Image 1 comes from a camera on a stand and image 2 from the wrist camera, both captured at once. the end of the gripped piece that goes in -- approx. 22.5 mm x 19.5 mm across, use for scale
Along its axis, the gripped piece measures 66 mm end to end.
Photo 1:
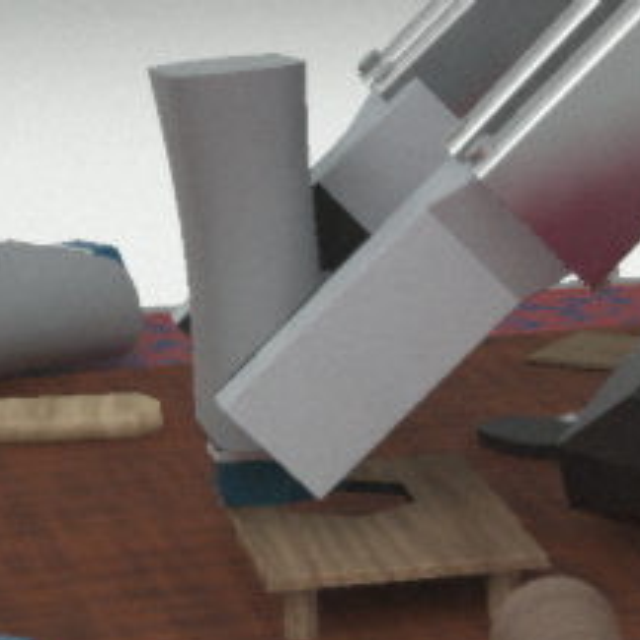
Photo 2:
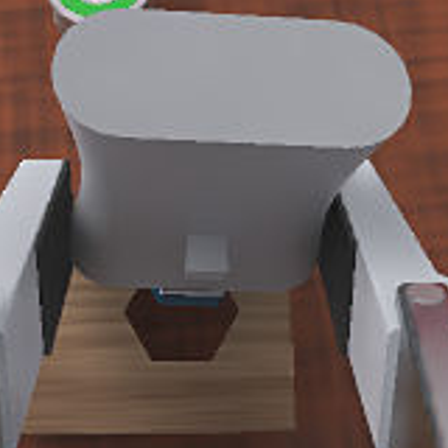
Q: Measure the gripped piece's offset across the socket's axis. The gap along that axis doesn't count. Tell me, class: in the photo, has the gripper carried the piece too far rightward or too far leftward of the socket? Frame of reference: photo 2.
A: It has carried it too far rightward.

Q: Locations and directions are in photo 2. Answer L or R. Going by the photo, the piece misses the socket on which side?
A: R

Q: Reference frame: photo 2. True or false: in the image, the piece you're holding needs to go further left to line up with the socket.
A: True

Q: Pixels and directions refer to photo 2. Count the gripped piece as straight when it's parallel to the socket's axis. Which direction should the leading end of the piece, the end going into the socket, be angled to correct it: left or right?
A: right

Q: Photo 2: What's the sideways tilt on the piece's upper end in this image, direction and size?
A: Right, 6°

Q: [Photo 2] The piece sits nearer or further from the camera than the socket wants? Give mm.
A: Further, 10 mm.

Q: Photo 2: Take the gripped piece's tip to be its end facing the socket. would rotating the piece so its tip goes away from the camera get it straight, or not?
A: yes

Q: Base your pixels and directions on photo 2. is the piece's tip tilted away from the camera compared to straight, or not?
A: no
